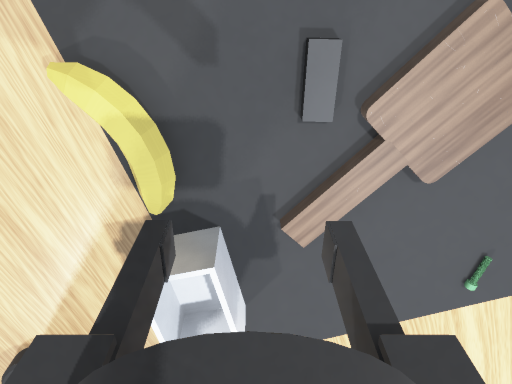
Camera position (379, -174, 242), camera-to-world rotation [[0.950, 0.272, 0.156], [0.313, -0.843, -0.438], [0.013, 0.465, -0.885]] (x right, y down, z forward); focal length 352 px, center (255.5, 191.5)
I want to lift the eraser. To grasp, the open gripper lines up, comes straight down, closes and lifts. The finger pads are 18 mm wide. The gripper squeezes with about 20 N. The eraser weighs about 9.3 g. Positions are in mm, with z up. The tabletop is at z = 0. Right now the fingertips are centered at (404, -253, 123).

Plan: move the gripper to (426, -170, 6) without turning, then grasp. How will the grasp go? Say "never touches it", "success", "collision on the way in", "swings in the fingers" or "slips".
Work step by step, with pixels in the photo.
Open fingertips: (277, 27) and (376, 29)
Their height above the table: 6 mm
Way in: clear.
The fingers overlap it by 6 mm from their tips.
Width at the pads: 19 mm
Once gripped, the pads press on it head-on.
Weight: about 9.3 g
Center of mass: (319, 81), 25 mm horizontally from the middle of where it's gripped
The pads can hold that.
Answer: success
